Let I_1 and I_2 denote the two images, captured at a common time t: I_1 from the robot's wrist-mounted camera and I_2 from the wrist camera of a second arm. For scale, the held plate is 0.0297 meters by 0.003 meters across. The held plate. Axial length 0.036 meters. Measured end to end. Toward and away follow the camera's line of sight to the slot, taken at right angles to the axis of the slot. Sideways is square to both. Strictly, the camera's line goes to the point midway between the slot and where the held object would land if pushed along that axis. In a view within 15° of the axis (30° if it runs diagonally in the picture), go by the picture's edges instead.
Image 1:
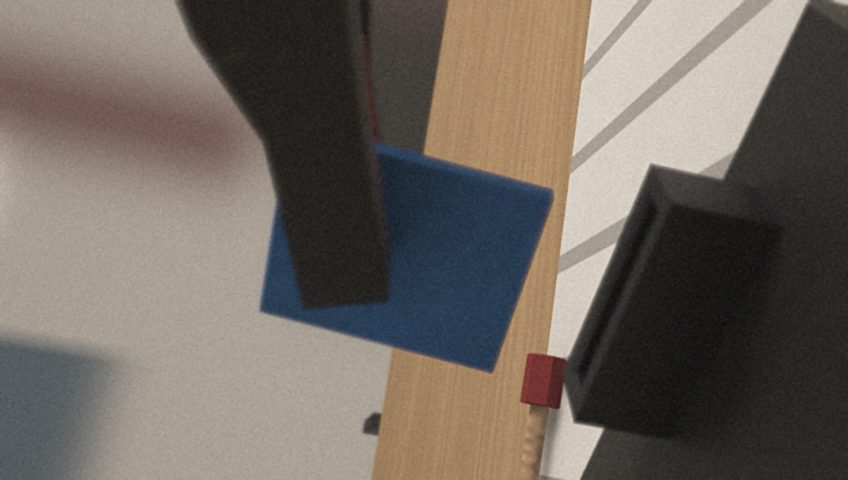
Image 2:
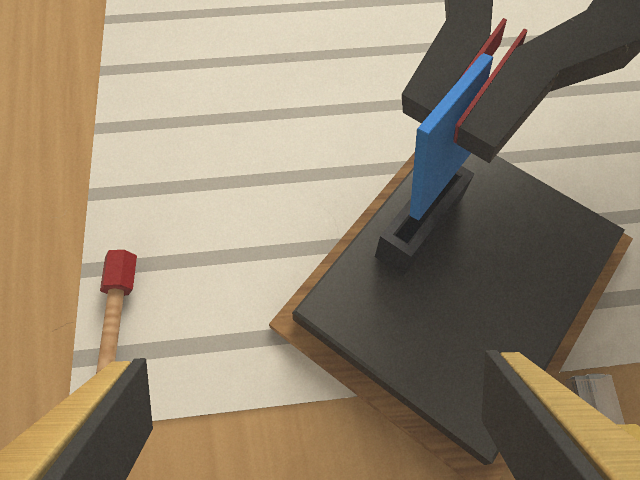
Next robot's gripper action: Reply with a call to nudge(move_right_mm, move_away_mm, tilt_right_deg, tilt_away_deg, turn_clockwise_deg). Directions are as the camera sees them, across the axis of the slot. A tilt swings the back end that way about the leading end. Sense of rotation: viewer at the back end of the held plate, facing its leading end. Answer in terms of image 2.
nudge(-1.2, 0.5, 8, -1, 0)
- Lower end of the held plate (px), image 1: (521, 286)
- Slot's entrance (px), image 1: (610, 298)
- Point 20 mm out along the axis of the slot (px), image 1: (475, 271)
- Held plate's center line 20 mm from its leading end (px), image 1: (383, 249)
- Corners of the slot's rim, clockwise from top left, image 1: (647, 196), (655, 212), (577, 390), (572, 370)
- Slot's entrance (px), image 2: (428, 203)
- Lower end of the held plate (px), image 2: (441, 183)
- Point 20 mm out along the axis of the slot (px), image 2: (443, 167)
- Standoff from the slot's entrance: 13 mm
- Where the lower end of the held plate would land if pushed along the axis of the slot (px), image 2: (432, 206)
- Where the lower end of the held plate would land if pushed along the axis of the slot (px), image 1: (612, 304)
